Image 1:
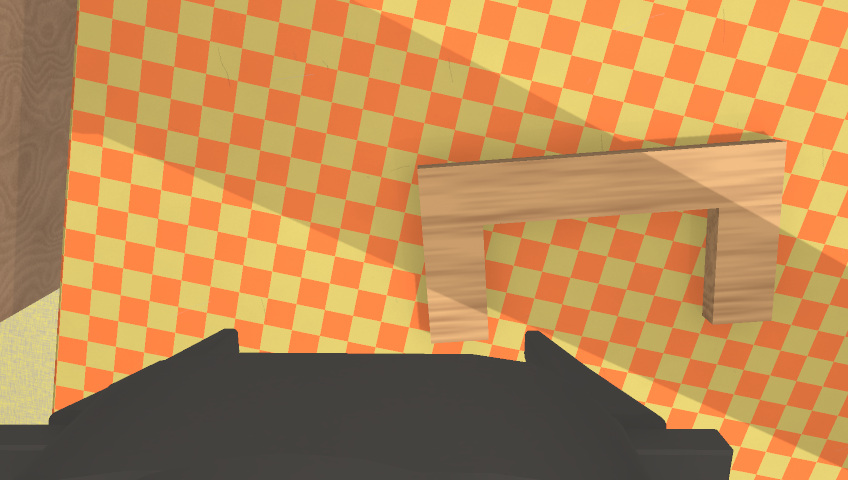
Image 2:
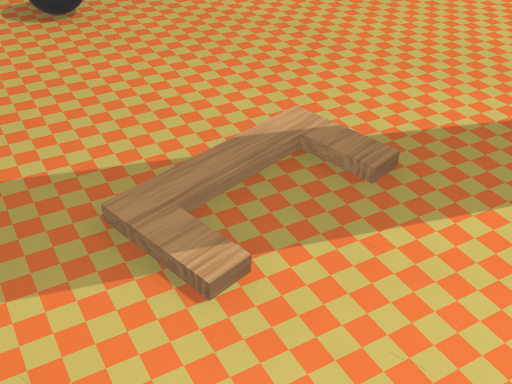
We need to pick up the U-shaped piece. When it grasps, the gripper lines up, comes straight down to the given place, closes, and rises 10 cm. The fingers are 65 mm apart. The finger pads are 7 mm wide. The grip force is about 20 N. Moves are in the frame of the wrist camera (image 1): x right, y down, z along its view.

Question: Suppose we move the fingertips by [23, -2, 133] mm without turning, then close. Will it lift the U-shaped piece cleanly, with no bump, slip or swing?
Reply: Yes.

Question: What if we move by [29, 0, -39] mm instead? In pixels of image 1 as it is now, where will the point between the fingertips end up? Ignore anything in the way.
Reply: [541, 383]

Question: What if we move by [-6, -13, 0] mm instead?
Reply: [356, 286]

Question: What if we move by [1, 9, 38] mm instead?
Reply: [394, 350]

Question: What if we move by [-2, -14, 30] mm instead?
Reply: [382, 274]

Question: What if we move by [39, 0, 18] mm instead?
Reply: [539, 330]

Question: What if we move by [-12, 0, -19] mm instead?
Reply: [313, 359]

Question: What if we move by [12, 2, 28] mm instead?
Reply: [433, 332]
